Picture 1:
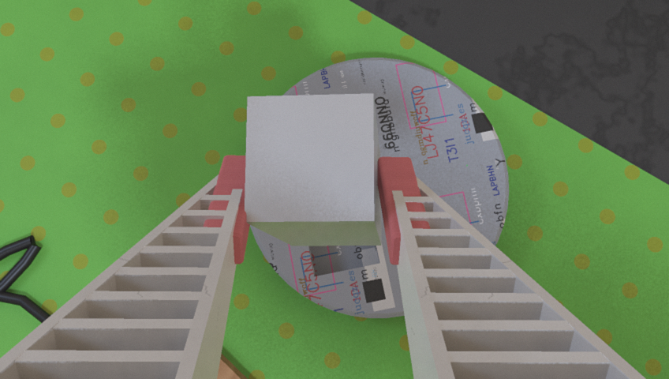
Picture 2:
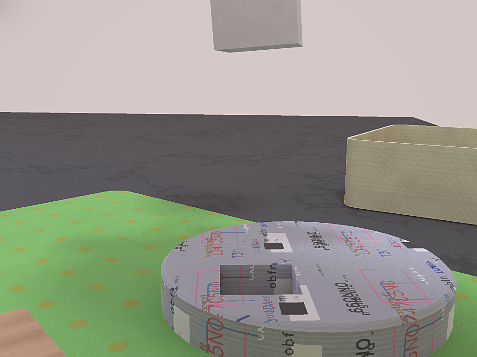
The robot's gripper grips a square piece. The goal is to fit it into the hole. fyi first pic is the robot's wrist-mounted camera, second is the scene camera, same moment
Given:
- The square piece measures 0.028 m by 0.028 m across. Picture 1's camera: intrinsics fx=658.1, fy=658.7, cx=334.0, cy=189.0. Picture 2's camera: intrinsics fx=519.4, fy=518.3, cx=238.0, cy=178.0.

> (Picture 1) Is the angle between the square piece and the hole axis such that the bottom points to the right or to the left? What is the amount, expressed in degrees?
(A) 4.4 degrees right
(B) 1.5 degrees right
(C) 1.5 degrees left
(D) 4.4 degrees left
A

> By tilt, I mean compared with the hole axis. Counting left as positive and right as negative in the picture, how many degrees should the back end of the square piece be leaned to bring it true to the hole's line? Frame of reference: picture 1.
-4.4°

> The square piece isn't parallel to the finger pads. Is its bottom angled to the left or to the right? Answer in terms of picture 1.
right

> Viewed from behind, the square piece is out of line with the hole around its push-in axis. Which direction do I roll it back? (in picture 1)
Counterclockwise

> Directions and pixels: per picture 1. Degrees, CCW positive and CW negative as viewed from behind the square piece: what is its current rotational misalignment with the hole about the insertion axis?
-11.7°

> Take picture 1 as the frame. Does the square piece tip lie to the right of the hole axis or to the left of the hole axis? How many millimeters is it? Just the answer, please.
left, 0.5 mm

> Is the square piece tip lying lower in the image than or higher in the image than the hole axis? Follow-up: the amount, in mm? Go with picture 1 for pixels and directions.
higher, 2.6 mm
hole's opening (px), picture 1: x=340, y=237
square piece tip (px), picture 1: x=336, y=201
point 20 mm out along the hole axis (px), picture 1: x=340, y=232
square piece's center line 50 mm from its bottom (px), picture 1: x=318, y=171
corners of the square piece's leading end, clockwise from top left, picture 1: x=293, y=158, x=380, y=157, x=381, y=245, x=292, y=245
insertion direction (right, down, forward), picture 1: [0.02, 0.17, 0.98]
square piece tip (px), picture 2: x=261, y=48
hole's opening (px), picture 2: x=258, y=278
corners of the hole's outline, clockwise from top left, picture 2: x=219, y=265, x=291, y=264, x=303, y=294, x=219, y=295
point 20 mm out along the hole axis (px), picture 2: x=259, y=228
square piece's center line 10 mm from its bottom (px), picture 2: x=259, y=19
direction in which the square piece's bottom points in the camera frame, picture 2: [0.07, 0.98, 0.19]
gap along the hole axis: 85.7 mm
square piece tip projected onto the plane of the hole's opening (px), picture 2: x=258, y=276
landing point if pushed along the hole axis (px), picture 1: x=339, y=231

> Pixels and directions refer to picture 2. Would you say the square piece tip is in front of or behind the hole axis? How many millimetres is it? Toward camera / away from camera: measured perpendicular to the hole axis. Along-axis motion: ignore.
behind, 2.7 mm

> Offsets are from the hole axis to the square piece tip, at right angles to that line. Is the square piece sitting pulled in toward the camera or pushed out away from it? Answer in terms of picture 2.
Pushed out away from the camera, 2.7 mm.
